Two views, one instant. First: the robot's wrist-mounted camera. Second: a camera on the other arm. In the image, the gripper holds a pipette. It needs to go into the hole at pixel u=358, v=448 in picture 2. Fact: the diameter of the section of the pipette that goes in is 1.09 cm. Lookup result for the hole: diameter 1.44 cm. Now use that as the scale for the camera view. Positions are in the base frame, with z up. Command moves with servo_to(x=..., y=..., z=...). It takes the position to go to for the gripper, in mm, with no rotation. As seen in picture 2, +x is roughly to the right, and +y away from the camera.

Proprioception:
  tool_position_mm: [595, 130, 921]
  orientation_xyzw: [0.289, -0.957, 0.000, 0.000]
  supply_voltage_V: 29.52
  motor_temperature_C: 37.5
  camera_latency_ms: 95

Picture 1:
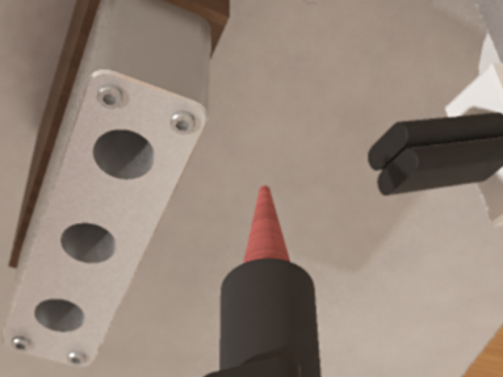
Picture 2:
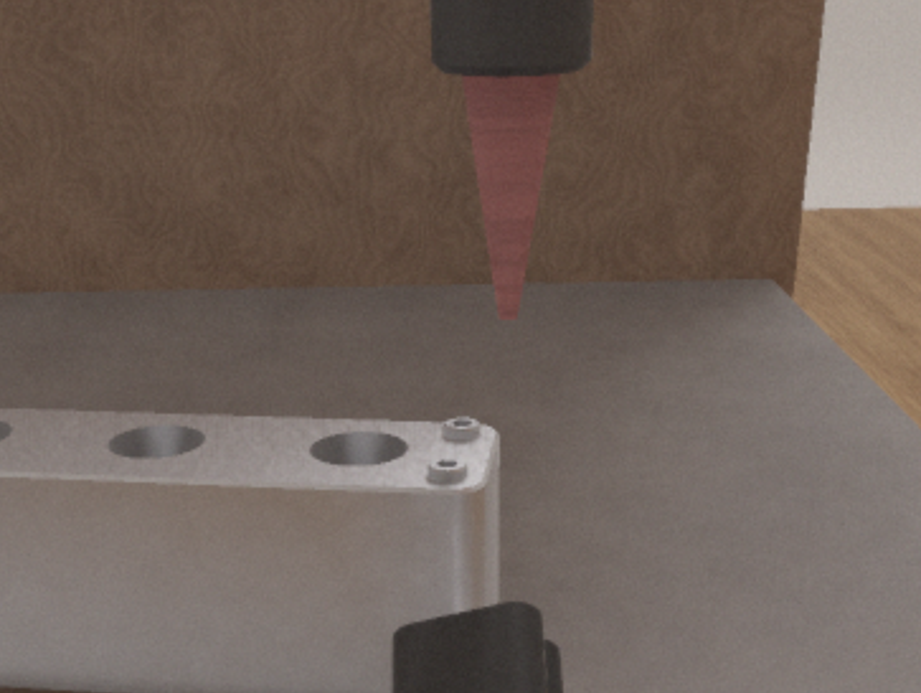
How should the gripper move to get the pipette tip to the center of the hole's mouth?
servo_to(x=576, y=158, z=895)
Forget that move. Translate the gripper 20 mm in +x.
servo_to(x=615, y=130, z=921)
